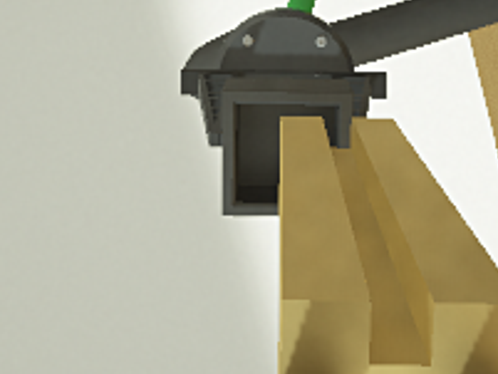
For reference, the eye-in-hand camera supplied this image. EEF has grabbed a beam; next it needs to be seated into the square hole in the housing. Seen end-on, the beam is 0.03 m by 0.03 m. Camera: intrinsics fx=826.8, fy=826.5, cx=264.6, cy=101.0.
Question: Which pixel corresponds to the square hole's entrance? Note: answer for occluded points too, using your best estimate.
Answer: [286, 155]

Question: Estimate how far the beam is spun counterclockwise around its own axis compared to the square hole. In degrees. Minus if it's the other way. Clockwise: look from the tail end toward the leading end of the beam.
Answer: 0

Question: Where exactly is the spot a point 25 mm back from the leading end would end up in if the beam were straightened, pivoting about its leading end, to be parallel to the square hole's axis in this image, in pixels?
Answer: [342, 198]

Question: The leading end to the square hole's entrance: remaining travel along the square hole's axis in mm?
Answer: Hard to tell from nearly end-on: about 10 to 36 mm. A look from the side would settle it.

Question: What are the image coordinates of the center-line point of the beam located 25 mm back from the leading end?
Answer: [342, 198]

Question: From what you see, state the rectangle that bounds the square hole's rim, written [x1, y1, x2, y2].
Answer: [235, 104, 339, 205]

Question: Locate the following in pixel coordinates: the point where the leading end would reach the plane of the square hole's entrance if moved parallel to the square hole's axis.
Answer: [329, 151]

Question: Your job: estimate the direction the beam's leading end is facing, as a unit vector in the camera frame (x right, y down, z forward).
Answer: [0.02, -0.17, 0.98]

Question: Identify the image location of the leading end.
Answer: [335, 171]
